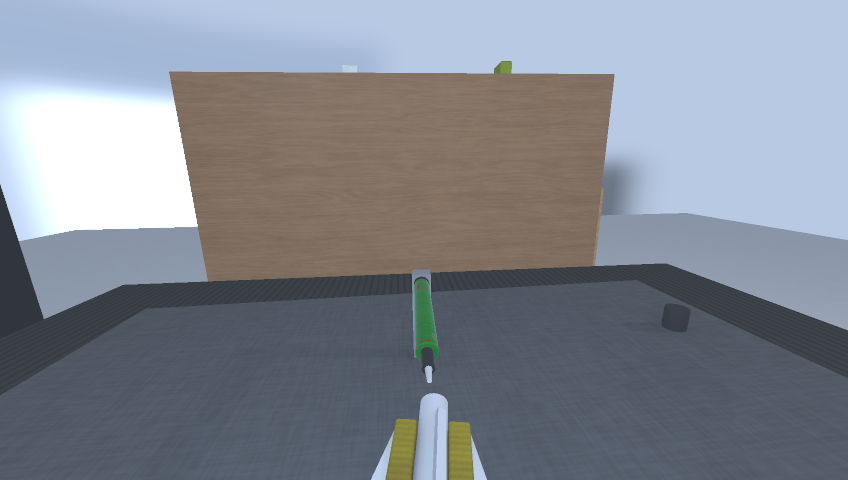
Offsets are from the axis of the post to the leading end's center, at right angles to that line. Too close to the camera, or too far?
Too far.
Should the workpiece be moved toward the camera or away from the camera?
toward the camera
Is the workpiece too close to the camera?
No.
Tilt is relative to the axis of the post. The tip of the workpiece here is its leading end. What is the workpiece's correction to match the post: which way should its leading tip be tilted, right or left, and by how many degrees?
Left, 7 degrees
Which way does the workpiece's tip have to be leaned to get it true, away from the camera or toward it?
Away
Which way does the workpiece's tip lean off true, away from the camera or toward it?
Toward
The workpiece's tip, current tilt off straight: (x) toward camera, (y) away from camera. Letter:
x
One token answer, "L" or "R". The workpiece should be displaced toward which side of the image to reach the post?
L
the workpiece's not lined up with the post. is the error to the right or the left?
to the right
